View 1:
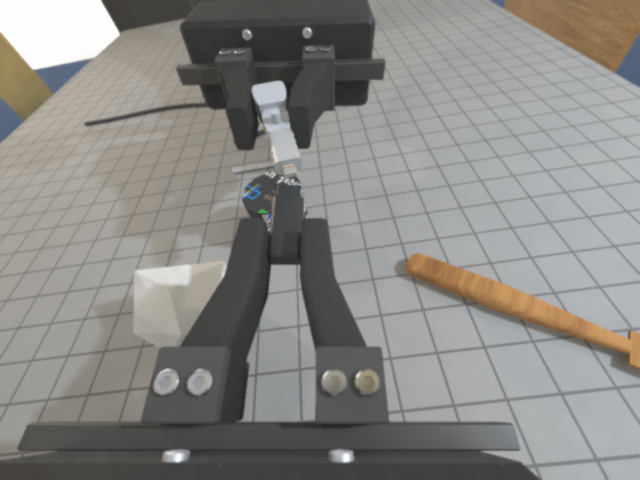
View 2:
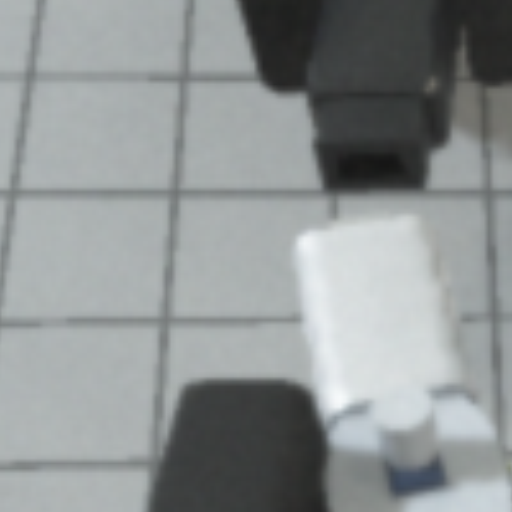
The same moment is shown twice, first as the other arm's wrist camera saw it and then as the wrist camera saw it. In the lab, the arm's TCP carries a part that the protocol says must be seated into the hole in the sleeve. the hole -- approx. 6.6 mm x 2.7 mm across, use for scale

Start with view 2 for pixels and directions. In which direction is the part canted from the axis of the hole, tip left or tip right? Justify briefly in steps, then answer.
Tip at x=361, y=226
30 mm back along its center line: x=417, y=484
If it were straight, that would be at x=317, y=506
The difference has a component of 94.5 px right
At about 13.8 px/mm, that's 94.5 / 13.8 = 6.8 mm
Its rear end leans asin(6.8 / 30) = 13° that way, so its tip points left
So: left
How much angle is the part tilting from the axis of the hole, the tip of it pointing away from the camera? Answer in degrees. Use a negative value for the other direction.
6
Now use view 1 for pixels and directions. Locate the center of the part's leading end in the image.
x=290, y=175
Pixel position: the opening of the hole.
x=289, y=189
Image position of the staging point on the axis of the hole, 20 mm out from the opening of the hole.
x=292, y=155
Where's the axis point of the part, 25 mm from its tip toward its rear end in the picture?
x=280, y=135
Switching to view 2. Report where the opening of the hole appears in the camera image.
x=370, y=166
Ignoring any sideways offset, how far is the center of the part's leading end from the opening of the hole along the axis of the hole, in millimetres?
7.8 mm
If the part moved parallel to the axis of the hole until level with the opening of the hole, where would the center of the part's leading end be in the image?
x=370, y=165
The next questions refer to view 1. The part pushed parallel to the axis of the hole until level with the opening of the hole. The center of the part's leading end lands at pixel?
x=289, y=189
